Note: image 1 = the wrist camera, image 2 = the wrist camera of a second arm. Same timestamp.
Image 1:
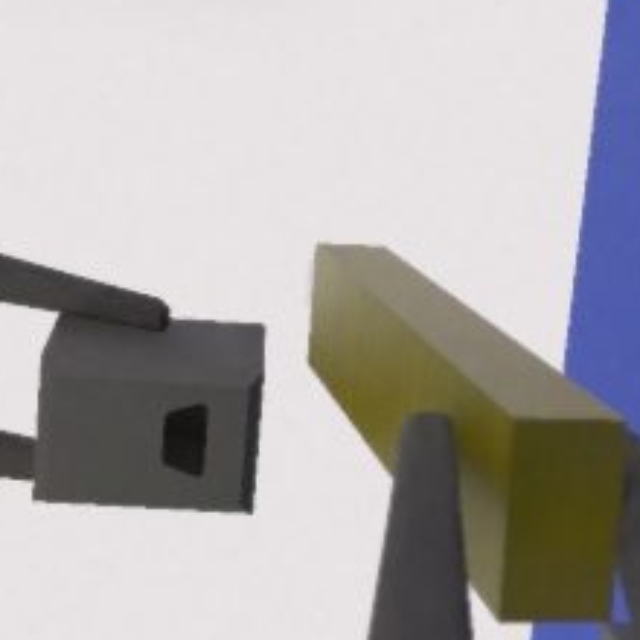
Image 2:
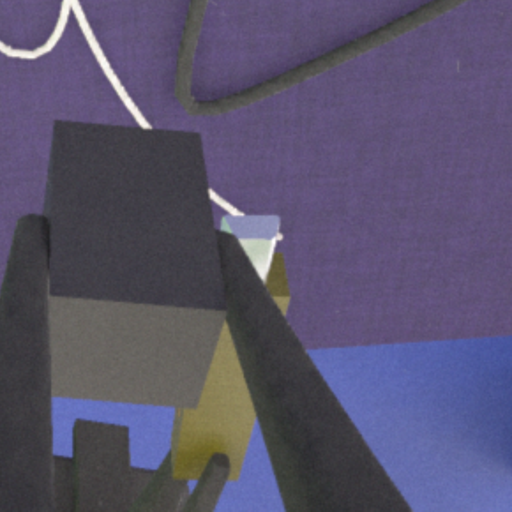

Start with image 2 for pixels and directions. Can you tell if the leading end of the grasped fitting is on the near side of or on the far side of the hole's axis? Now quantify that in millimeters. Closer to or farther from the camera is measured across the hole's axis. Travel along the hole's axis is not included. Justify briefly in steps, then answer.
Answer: Image 2: tip at [253, 227], hole at [113, 284]
Image 1: tip at [324, 283], hole at [184, 439]
Let g be the gap along the axis, d the offset away from image 2's camera, and s the offset to the right in image 2
s ≈ 16.6 mm
In image 2 it looks -12.9 mm out along the axis: 0.63 g - 0.77 d + 0.08 s = -12.9
In image 1 it looks 14.1 mm across the axis (right is positive): 0.94 d - 0.34 s = 14.1
Solving: g = 3.1 mm, d = 21.0 mm
So: Far side, 21.0 mm

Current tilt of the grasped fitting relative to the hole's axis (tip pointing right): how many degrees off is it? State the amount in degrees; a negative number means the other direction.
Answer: -4

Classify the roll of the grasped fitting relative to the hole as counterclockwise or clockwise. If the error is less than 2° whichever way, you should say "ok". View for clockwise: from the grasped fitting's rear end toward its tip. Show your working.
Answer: Across its tip, its midline runs from [224, 226] to [282, 227]
Matched to the hole, that would run from [224, 226] to [282, 227]
So it's rolled about 0°
So: ok

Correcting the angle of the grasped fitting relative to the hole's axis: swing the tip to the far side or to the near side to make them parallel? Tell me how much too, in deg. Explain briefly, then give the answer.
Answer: Tip at [253, 227]
50 mm back along its center line: [220, 380]
If it were straight, that would be at [193, 414]
The difference has a component of 38.4 px to the far side
At about 4.74 px/mm, that's 38.4 / 4.74 = 8.1 mm
Its rear end leans asin(8.1 / 50) = 9° that way, so its tip points to the near side
So: Far side, 9°
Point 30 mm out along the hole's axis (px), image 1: [169, 548]
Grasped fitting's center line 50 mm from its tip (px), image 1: [425, 384]
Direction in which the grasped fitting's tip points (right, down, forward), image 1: [-0.20, -0.04, 0.98]
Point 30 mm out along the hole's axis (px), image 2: [87, 410]
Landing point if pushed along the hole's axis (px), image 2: [258, 212]
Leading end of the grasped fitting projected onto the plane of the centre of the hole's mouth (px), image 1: [324, 276]

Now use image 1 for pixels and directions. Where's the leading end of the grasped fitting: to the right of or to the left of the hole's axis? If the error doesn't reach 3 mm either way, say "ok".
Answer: Right

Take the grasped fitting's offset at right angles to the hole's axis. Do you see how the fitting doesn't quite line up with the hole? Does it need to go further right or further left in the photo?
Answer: It needs to go further left.

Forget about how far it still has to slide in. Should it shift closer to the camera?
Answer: No
